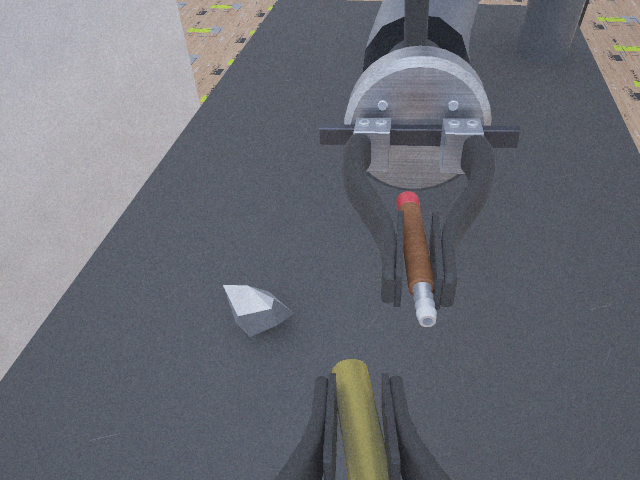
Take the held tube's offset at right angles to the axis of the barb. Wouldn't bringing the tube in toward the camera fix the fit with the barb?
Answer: Yes
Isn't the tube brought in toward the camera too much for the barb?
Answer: No
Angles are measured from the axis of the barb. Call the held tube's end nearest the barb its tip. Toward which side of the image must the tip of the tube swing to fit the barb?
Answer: Right
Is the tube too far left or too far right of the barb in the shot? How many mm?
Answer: Left, 25.6 mm
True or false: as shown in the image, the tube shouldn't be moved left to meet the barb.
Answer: True
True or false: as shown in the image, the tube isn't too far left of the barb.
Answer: False
